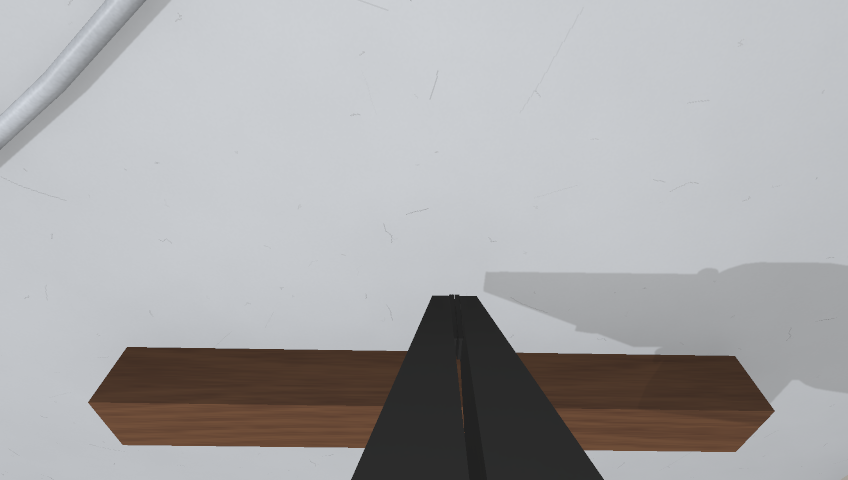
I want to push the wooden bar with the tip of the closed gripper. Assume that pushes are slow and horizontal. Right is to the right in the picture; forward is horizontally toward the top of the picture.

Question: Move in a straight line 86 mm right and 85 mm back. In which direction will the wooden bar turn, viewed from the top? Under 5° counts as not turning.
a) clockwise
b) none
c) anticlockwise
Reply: a
